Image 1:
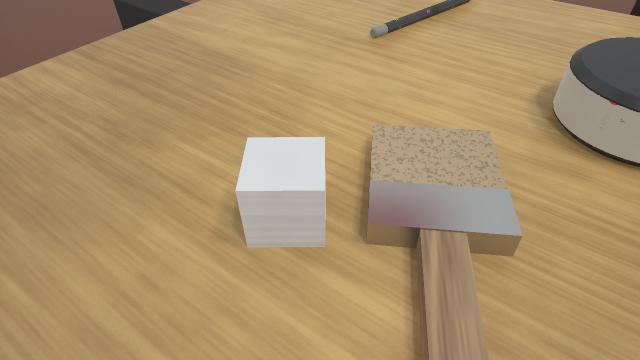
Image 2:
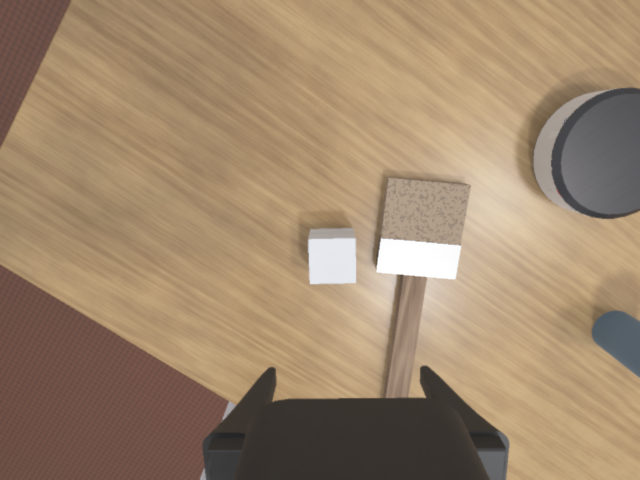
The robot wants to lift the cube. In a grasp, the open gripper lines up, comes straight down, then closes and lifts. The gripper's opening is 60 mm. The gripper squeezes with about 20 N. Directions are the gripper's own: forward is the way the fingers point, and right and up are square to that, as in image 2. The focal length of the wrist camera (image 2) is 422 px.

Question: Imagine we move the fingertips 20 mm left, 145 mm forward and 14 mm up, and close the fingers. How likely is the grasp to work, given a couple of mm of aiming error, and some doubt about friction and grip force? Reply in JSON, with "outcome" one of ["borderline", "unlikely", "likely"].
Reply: {"outcome": "borderline"}

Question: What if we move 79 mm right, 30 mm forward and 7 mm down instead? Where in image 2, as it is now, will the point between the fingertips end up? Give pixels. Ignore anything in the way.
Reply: (507, 352)

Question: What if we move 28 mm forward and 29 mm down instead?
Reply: (345, 395)

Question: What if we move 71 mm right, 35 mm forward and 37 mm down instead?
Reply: (483, 399)

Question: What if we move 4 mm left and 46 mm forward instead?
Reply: (336, 326)
